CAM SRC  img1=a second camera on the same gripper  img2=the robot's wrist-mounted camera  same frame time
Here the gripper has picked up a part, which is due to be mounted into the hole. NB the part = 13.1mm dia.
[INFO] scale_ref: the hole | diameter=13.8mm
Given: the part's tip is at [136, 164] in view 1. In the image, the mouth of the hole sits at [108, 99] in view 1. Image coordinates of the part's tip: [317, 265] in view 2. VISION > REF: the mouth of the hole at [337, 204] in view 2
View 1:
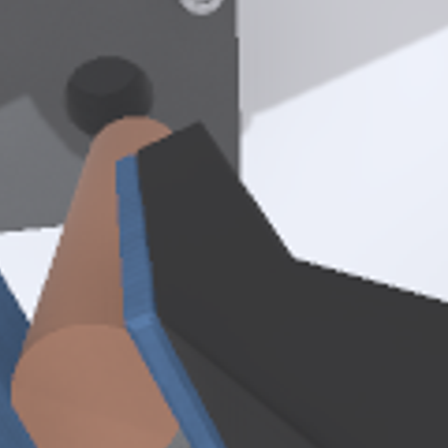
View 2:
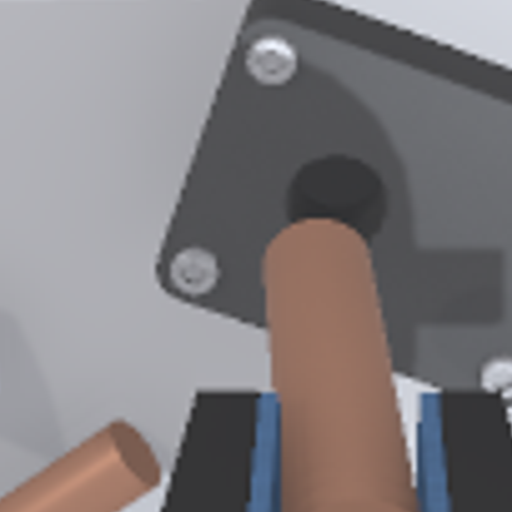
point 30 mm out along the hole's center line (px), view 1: [122, 185]
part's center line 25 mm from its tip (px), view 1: [123, 242]
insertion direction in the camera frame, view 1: [-0.05, -0.44, 0.90]
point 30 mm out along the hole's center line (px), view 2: [335, 282]
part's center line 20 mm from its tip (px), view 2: [329, 354]
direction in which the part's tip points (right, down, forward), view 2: [-0.08, -0.56, 0.83]
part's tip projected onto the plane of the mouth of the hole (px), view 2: [320, 202]
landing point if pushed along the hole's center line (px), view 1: [122, 95]

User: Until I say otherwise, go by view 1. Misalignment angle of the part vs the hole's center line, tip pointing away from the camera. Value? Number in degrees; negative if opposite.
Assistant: 7.7

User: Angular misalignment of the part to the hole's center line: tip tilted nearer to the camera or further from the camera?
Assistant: further

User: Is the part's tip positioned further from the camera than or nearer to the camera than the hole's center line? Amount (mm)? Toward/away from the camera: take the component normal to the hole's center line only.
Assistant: 0.2 mm nearer

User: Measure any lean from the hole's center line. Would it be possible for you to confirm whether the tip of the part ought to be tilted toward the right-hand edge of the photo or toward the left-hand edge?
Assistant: It ought to be tilted toward the left-hand edge.

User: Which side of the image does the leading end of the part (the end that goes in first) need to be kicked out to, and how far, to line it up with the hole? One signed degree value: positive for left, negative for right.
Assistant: 7.1°
